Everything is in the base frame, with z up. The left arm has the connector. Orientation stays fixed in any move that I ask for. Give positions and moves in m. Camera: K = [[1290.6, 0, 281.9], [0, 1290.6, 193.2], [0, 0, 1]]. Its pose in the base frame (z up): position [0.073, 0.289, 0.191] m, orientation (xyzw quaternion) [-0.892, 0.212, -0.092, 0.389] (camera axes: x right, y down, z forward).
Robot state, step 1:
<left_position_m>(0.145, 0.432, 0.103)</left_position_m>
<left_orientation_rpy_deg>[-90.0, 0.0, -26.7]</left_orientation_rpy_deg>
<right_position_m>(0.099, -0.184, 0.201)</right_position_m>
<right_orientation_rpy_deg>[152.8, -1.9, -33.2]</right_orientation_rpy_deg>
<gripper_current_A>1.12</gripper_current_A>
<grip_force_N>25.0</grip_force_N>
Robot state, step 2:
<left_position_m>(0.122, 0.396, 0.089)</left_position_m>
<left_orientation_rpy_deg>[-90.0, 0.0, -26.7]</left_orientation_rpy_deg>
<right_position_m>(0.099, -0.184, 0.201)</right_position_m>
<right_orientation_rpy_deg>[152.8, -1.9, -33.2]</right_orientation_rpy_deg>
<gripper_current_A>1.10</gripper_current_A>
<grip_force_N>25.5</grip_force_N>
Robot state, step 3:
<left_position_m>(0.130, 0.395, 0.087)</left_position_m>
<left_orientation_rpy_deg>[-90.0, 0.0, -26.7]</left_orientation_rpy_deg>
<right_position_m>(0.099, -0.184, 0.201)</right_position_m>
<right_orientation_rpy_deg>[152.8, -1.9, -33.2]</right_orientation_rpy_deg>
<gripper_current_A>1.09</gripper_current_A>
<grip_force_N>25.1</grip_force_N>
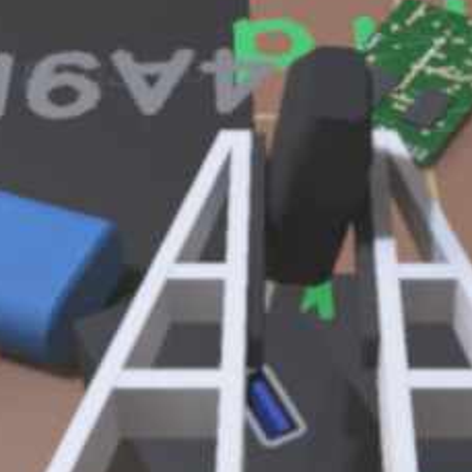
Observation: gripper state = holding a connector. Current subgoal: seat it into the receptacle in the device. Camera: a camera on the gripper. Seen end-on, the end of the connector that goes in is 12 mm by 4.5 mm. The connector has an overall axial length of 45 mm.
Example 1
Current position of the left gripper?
(0.130, 0.395, 0.087)
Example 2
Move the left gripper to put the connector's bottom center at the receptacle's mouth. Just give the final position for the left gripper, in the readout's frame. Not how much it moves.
(0.127, 0.394, 0.062)
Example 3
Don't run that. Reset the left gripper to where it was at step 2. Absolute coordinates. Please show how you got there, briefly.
Now at (0.130, 0.395, 0.087)
Move by (-0.008, 0.001, 0.002)
x: 0.130 - 0.008 = 0.122
y: 0.395 + 0.001 = 0.396
z: 0.087 + 0.002 = 0.089
Answer: (0.122, 0.396, 0.089)
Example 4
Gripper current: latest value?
1.09 A
